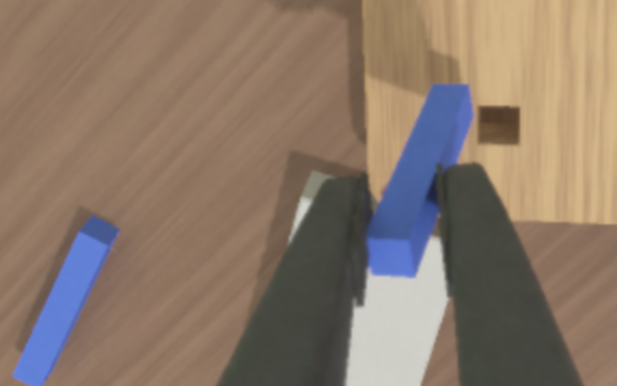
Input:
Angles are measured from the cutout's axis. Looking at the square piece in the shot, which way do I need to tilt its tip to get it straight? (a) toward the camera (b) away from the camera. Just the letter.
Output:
b
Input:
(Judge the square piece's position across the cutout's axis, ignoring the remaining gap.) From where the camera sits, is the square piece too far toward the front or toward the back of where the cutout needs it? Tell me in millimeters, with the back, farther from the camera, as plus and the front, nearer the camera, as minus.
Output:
-7.0 mm
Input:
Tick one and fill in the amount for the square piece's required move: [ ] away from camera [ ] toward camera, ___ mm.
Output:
Away from camera, 7.0 mm
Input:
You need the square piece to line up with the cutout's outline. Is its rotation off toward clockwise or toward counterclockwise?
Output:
It's off toward counterclockwise.
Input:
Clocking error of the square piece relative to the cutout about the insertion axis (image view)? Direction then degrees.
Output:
CCW 6 deg
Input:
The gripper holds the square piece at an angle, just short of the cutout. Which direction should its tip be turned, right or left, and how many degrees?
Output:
Left, 8 degrees
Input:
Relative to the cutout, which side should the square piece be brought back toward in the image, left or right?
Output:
Right
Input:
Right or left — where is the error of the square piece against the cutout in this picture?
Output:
Left
